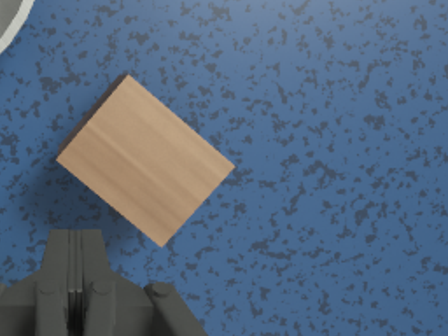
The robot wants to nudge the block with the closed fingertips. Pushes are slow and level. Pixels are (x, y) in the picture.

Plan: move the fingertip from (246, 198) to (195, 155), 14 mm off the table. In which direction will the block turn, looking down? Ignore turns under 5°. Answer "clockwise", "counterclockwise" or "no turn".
counterclockwise
